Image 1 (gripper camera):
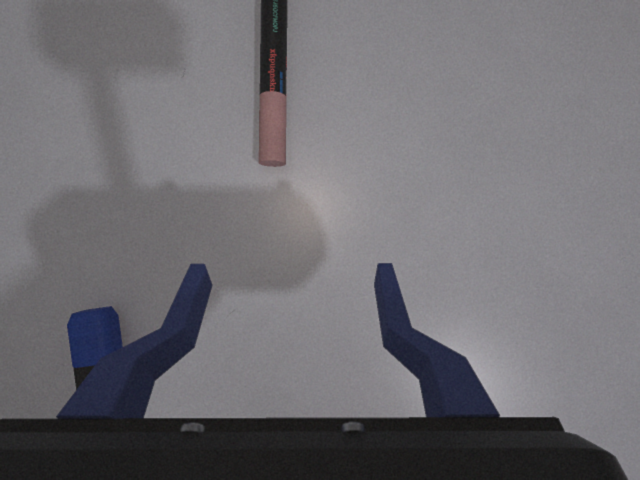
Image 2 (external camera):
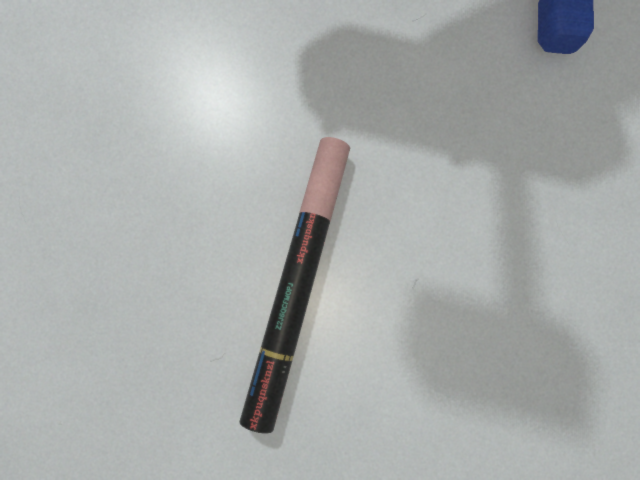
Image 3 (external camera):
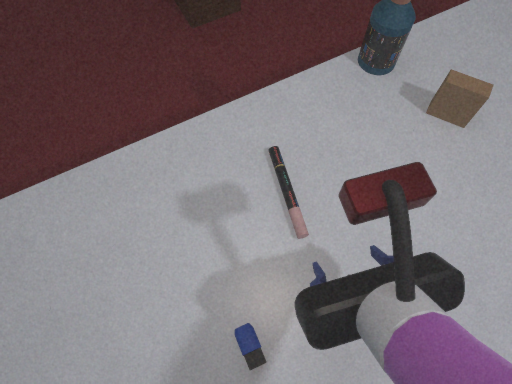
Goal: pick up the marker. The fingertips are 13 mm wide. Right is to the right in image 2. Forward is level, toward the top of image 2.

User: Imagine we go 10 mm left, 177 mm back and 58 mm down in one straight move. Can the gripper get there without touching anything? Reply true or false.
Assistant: true
